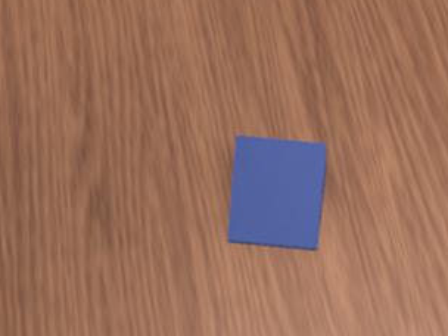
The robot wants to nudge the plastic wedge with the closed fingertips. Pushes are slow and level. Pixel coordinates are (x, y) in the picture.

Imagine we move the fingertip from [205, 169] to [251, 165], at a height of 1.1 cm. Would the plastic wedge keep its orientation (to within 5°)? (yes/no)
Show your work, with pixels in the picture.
In the picture, it goes mostly right.
The center of mass is at [279, 186].
The push's line passes above the center of mass.
Pushing right, above the center of mass, turns it clockwise.
Answer: no
